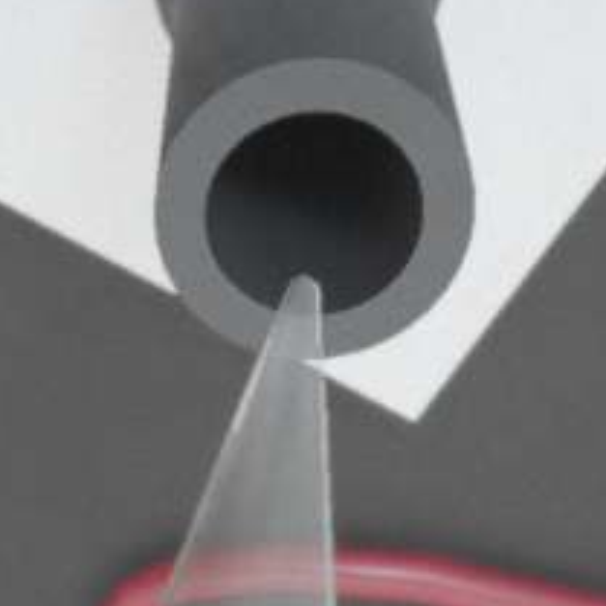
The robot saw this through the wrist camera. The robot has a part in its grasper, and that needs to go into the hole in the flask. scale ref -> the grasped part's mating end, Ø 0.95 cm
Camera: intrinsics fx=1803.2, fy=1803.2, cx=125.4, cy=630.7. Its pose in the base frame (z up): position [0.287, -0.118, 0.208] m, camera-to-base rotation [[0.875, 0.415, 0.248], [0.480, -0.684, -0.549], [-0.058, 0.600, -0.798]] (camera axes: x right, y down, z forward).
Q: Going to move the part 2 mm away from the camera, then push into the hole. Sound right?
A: Not yet. Swing the part's tail end 6° right and 3° towards the camera, pivoting on its tip. Then make that move, and slide it straight in.
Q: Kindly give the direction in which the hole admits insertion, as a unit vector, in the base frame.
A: [0.00, 0.00, -1.00]
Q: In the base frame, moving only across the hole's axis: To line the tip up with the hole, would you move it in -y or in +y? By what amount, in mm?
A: 1 mm -y
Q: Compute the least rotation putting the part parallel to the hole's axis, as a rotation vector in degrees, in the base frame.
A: [-6, 3, 0]
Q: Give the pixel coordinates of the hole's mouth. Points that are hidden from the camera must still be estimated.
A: (313, 217)
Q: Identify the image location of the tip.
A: (303, 290)
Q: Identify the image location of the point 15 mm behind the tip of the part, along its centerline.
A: (279, 432)
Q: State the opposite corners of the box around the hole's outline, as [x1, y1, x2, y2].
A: [205, 111, 423, 315]
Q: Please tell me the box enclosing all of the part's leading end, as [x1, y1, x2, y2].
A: [287, 275, 319, 304]
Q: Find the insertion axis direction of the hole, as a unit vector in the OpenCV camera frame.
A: [0.06, -0.60, 0.80]
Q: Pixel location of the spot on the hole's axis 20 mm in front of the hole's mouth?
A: (322, 363)
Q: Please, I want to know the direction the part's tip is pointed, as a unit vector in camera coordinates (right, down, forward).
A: [0.16, -0.64, 0.75]
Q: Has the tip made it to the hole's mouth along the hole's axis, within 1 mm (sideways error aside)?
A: No
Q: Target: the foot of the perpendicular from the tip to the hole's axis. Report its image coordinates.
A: (319, 315)
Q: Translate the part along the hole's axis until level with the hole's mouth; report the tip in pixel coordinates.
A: (299, 193)
